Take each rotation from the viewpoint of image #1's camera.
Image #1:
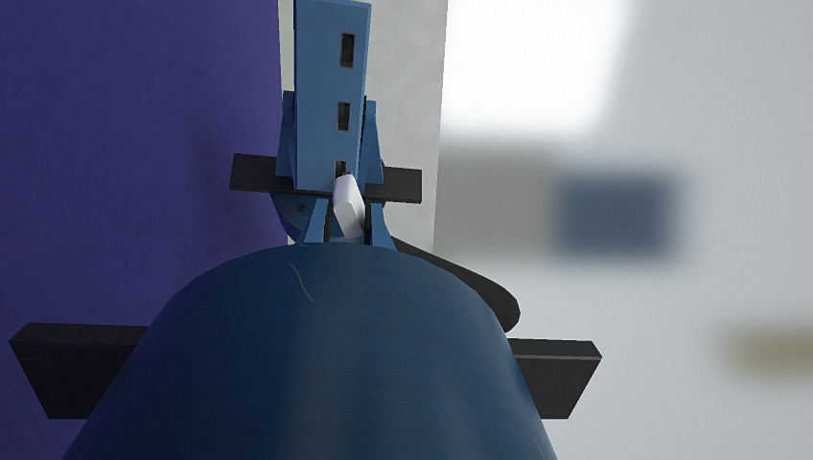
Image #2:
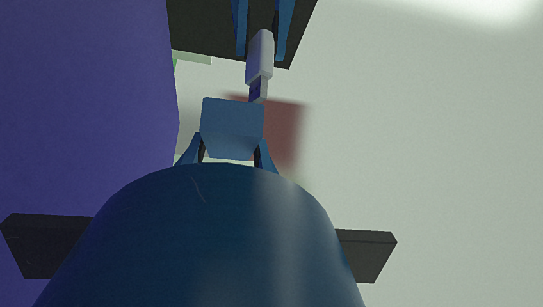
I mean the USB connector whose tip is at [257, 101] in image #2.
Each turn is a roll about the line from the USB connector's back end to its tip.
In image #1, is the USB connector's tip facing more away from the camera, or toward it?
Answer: away

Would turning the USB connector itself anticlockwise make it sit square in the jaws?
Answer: no

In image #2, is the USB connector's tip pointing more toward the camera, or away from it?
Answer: toward
